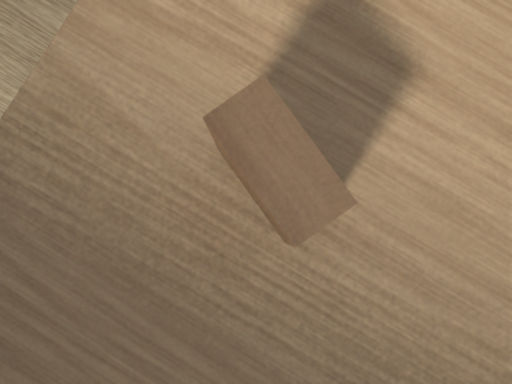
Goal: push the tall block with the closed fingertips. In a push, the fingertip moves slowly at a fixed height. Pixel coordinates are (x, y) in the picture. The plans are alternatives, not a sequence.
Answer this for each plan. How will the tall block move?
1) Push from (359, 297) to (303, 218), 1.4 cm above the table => It slides along with almost no turn.
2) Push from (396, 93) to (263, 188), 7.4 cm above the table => It starts to tip over.
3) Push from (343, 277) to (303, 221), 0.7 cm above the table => It slides along with almost no turn.
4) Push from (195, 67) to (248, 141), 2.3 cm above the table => It slides along with almost no turn.
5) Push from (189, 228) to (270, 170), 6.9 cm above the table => It starts to tip over.
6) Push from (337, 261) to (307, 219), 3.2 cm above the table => It slides along with almost no turn.
